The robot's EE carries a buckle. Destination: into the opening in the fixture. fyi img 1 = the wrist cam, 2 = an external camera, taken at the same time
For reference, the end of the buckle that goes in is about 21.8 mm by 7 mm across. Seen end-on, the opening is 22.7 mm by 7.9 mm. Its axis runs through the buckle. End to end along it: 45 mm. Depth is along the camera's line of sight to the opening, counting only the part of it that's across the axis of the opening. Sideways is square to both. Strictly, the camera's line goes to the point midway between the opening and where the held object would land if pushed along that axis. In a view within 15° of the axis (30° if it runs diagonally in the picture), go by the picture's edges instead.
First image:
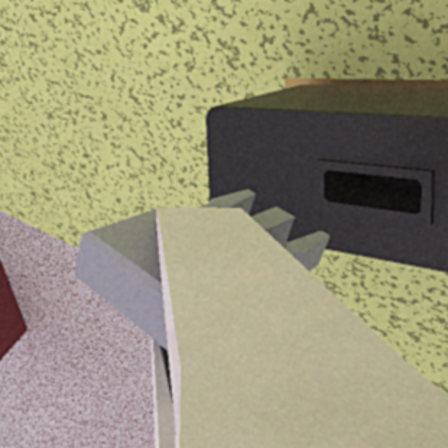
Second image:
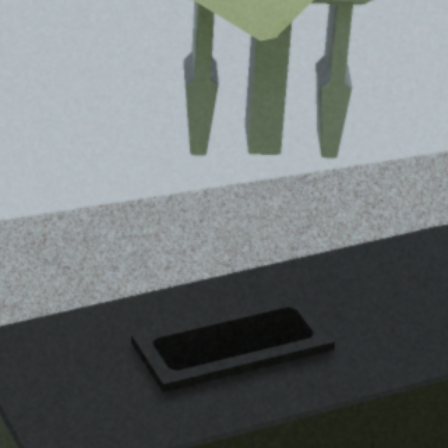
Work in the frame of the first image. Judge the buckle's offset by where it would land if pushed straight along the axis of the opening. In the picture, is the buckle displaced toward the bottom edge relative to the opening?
No
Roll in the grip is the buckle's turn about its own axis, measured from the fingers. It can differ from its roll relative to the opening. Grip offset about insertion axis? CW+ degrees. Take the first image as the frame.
+12°
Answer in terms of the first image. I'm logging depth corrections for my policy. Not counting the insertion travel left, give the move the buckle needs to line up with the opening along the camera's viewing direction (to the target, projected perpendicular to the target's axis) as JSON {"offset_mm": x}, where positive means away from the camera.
{"offset_mm": -2}
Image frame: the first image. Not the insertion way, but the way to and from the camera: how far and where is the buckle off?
2 mm too far from the camera
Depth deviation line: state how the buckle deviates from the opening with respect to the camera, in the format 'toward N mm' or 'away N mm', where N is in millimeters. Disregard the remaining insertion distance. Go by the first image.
away 2 mm
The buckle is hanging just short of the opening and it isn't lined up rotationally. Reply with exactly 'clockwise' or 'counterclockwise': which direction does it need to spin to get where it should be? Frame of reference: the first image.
counterclockwise
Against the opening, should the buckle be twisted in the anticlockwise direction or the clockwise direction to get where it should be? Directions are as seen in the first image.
anticlockwise
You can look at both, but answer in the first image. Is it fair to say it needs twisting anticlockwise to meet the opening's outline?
Yes
